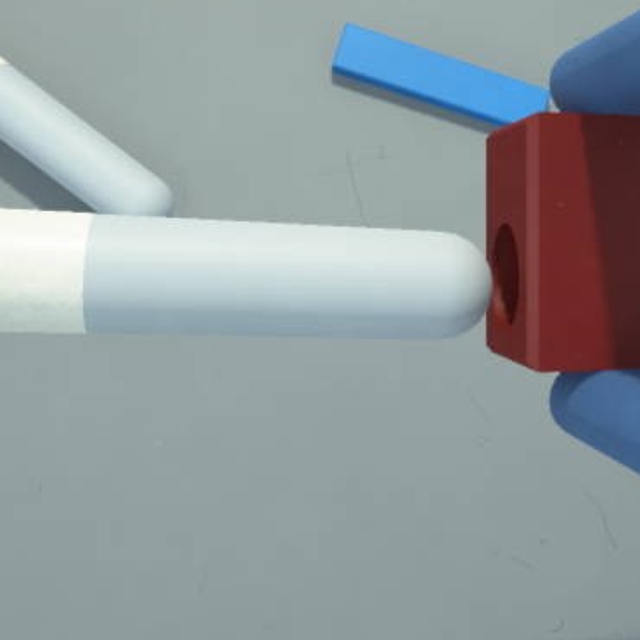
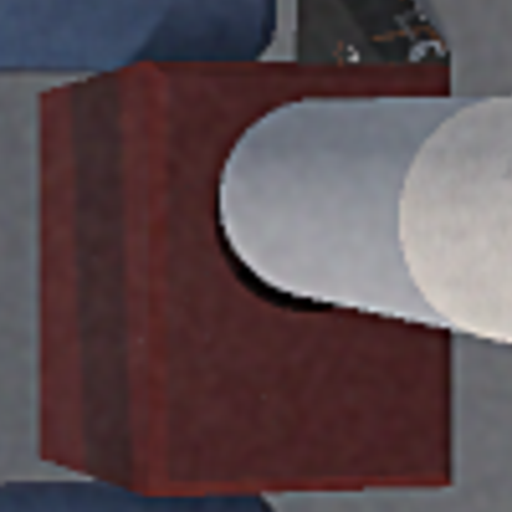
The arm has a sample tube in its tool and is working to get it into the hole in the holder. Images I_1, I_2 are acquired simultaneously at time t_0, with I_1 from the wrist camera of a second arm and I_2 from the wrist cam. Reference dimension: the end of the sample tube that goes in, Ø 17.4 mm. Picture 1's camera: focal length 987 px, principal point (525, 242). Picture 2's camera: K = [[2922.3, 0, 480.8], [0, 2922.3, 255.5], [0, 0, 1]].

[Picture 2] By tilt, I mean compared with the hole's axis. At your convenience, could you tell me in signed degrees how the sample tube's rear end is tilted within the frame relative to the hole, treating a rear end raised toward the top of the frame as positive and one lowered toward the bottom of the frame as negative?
-3°
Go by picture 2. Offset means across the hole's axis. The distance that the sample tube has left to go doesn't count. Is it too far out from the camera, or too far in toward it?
Too far in toward the camera, 2.1 mm.
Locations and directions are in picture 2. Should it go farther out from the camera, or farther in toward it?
Farther out from the camera, 2.1 mm.
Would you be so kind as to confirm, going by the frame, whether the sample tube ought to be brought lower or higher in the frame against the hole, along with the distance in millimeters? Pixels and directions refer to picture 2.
Lower, 1.8 mm
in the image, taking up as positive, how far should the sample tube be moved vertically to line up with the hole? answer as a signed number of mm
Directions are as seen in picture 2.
-1.8 mm
